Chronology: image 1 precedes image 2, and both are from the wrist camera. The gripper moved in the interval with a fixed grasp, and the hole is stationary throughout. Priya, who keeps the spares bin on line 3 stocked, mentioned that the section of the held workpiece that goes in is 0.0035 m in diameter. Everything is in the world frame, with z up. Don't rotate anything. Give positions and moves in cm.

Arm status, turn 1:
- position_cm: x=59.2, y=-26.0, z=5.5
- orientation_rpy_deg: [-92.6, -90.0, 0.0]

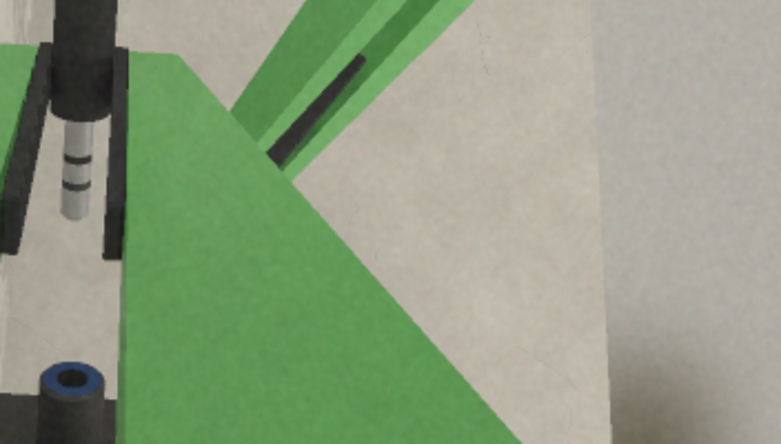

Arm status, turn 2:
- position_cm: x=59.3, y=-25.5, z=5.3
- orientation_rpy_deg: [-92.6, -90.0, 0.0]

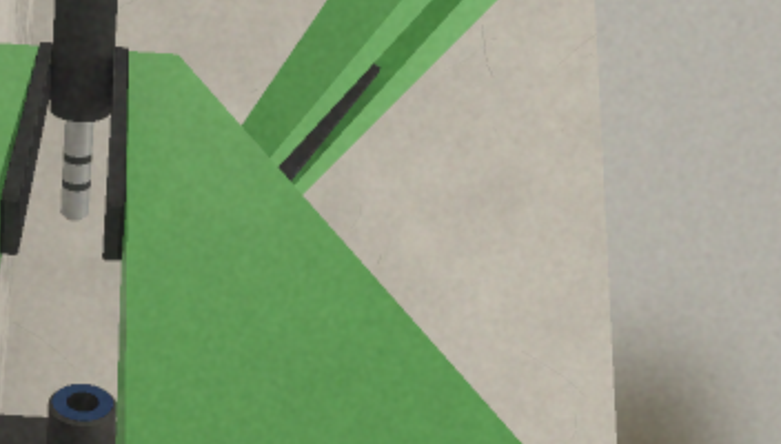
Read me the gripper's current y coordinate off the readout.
-25.5 cm
